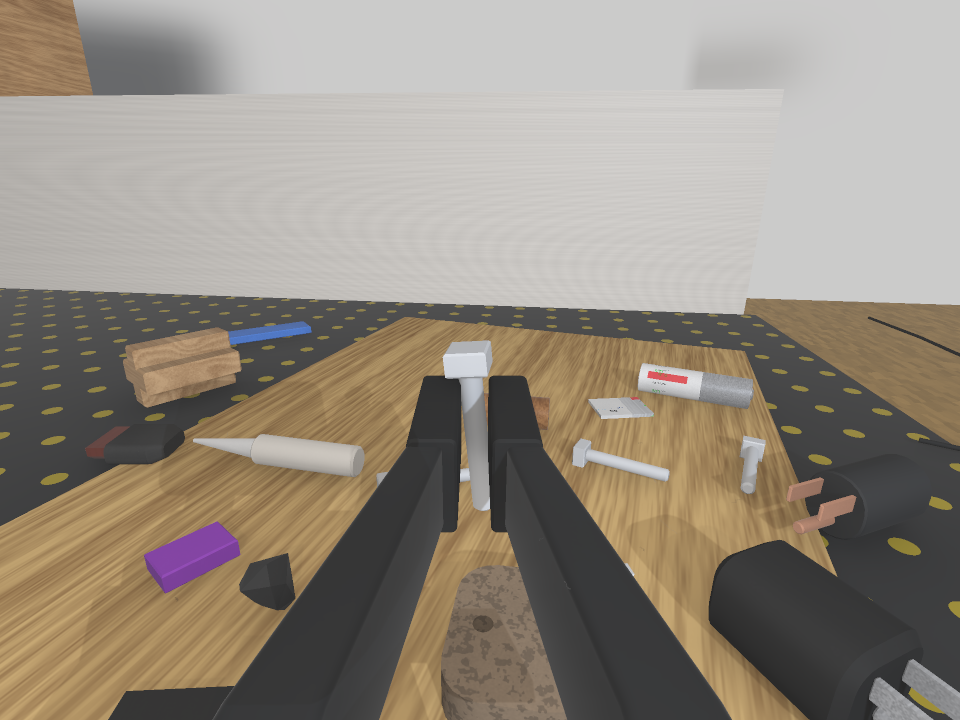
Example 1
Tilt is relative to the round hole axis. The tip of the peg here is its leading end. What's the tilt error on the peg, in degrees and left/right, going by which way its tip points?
6° right

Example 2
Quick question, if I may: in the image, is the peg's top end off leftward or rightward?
It is off 6° leftward.

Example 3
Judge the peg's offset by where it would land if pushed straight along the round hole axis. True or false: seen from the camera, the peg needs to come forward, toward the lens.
True
